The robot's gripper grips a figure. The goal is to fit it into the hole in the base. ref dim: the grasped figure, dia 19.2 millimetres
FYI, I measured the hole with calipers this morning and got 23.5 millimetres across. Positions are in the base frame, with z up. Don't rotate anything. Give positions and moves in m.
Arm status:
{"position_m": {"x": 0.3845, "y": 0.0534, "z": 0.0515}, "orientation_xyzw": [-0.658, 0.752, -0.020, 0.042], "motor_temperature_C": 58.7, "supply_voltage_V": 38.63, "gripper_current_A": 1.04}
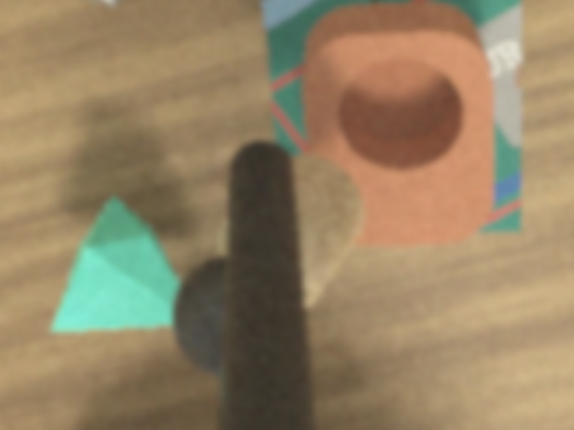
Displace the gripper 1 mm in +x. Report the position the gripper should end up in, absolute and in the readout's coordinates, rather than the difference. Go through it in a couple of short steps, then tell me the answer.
Now at {"x": 0.3845, "y": 0.0534, "z": 0.0515}
Move by {"x": 0.0010, "y": 0.0000, "z": 0.0000}
x: 0.3845 + 0.0010 = 0.3855
y: 0.0534 + 0.0000 = 0.0534
z: 0.0515 + 0.0000 = 0.0515
=> {"x": 0.3855, "y": 0.0534, "z": 0.0515}
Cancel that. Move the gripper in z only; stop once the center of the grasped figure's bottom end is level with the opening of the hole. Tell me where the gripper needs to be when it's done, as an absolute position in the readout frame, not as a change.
{"x": 0.3845, "y": 0.0534, "z": 0.0389}
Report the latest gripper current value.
1.04 A
